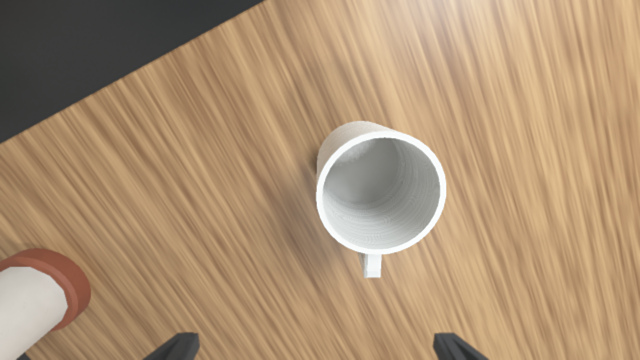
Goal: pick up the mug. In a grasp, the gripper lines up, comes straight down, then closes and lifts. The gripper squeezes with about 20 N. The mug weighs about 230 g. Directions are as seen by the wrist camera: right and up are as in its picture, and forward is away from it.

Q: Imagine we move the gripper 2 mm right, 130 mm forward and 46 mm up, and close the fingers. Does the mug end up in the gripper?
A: Yes.
